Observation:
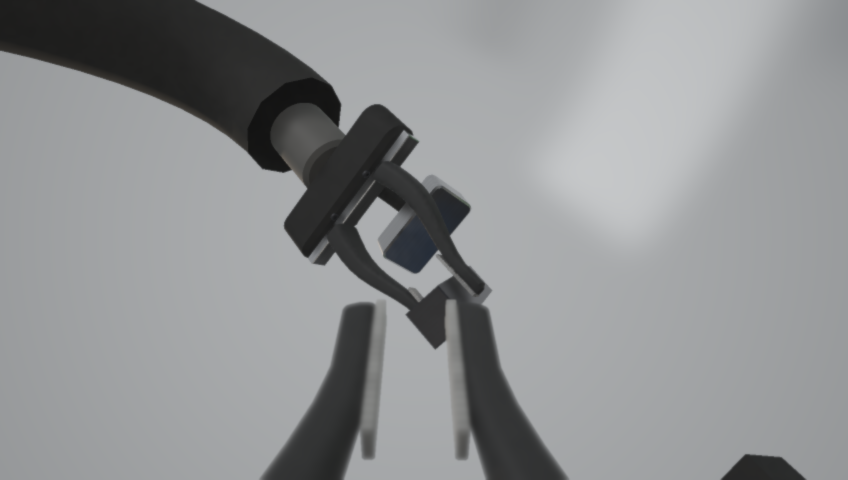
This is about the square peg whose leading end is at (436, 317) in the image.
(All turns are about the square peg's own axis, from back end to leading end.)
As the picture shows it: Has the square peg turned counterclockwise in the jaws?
No

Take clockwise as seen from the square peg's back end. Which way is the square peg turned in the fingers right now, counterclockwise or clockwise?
Counterclockwise
